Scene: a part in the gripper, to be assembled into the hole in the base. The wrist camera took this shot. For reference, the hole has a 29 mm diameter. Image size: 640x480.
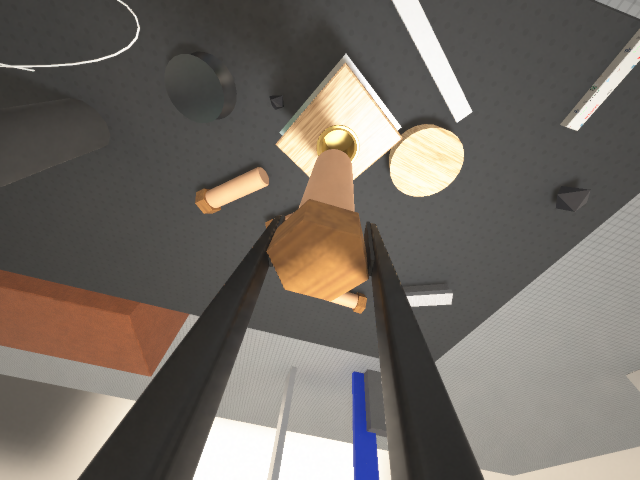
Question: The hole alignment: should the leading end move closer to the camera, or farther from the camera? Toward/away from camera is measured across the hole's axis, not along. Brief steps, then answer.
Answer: Leading end at (333, 167), hole at (337, 148)
Gap along the axis ≈ 36.2 mm
Pushed straight in, it lands at (335, 152)
Its miss has a component of 4.7 px farther from the camera
Scale that way ≈ 1.17 px/mm
Offset = 4.7 / 1.17 = 4.0 mm
Answer: Closer
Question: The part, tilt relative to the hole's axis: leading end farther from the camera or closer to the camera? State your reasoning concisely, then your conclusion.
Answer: If it were straight, the part would be seen about 21° from end-on
It's seen about 18° from end-on
Its back end leans 21 - 18 = 3° closer to the camera, so its leading end points farther from the camera
Answer: Farther
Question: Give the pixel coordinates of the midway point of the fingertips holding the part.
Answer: (325, 225)
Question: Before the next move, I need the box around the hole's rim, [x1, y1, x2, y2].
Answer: [321, 130, 354, 164]
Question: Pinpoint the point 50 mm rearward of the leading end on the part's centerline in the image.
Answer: (329, 195)
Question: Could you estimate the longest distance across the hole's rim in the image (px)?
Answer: 34 px
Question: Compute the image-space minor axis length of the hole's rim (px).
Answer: 33 px
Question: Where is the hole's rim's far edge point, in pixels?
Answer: (335, 164)
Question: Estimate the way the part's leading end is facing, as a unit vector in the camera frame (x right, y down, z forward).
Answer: [0.09, -0.56, 0.82]
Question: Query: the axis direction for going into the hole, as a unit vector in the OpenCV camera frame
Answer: [0.09, -0.60, 0.79]
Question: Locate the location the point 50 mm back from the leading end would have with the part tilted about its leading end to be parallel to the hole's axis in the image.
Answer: (329, 198)
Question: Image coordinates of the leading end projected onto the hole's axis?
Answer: (336, 163)
